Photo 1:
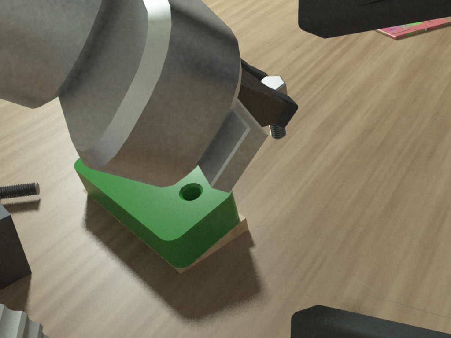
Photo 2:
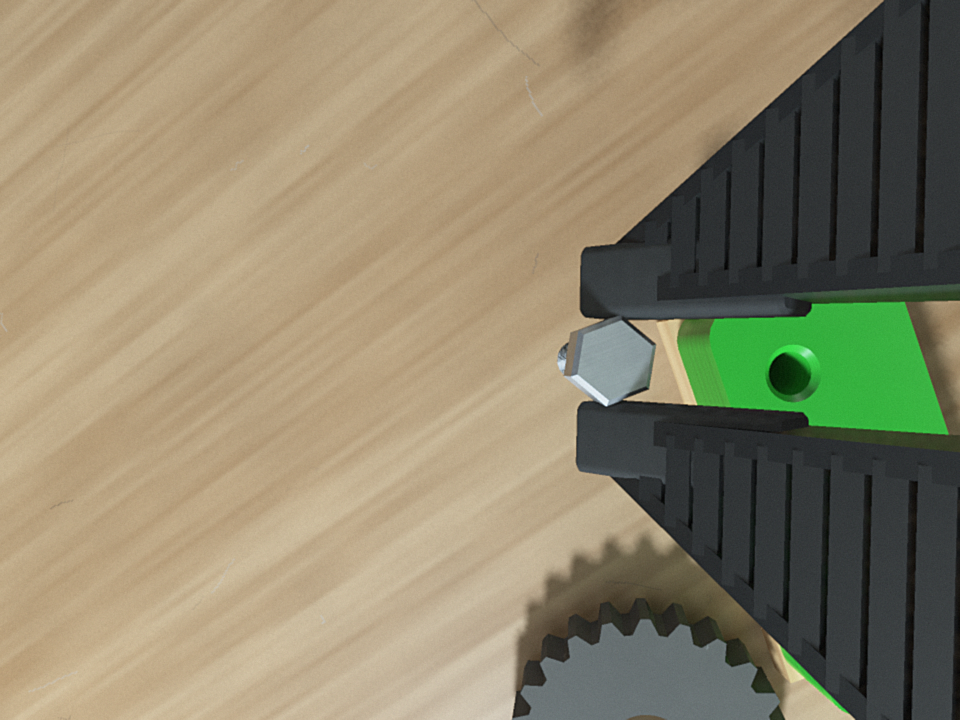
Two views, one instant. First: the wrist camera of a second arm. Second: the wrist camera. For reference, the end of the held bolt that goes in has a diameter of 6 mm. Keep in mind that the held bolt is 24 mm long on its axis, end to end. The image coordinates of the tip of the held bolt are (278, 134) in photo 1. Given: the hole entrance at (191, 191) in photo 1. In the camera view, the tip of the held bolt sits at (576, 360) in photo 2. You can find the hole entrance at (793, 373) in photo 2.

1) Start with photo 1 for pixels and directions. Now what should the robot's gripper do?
Shift the held bolt 37.8 mm to the left and 8.0 mm toward the viewer. Then guide it straight in.

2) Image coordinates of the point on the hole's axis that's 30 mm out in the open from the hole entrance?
(170, 131)

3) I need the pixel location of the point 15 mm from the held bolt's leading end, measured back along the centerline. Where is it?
(273, 102)

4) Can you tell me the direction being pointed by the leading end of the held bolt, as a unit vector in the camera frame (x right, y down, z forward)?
[0.19, 0.72, 0.67]

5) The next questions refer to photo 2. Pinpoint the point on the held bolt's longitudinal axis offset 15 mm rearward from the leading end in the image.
(598, 360)

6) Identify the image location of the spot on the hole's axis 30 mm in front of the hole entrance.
(912, 379)

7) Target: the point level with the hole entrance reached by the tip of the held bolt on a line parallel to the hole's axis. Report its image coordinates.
(563, 359)

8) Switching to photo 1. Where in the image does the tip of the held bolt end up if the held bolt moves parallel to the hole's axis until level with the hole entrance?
(281, 155)
